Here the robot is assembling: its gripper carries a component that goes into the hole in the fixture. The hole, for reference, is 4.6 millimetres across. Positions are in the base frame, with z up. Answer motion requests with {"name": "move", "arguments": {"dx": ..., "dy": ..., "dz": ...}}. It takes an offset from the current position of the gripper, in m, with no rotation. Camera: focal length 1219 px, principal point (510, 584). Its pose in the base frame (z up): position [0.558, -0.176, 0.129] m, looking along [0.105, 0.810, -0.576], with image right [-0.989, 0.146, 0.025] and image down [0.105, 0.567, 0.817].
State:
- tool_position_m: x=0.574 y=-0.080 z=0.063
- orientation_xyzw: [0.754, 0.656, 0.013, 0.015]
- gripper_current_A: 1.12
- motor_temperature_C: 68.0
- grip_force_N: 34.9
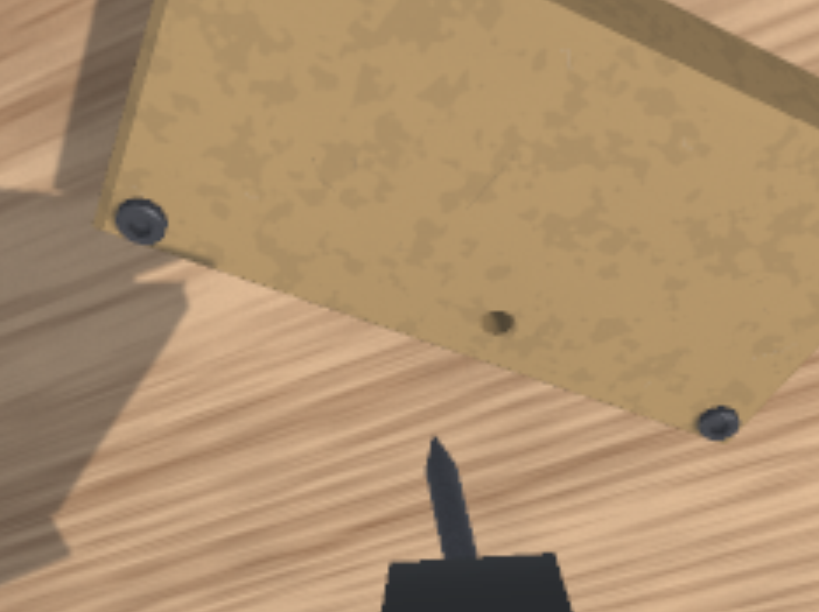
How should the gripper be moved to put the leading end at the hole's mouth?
{"name": "move", "arguments": {"dx": -0.004, "dy": 0.021, "dz": -0.039}}
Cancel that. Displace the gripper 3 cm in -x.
{"name": "move", "arguments": {"dx": -0.030, "dy": 0.000, "dz": 0.000}}
